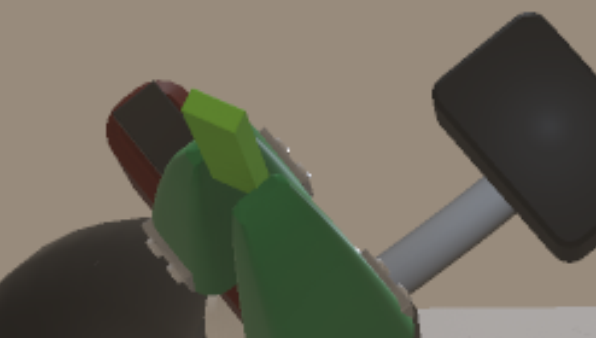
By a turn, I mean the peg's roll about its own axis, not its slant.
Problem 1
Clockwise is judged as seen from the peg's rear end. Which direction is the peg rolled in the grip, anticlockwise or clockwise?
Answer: clockwise
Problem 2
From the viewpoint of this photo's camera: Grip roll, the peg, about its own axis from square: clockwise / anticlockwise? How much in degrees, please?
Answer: 27° anticlockwise
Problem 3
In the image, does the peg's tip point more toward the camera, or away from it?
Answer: toward
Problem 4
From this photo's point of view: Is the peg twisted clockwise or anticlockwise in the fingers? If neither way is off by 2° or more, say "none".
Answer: anticlockwise
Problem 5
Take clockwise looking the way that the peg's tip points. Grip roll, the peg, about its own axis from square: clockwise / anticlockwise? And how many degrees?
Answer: 27° clockwise
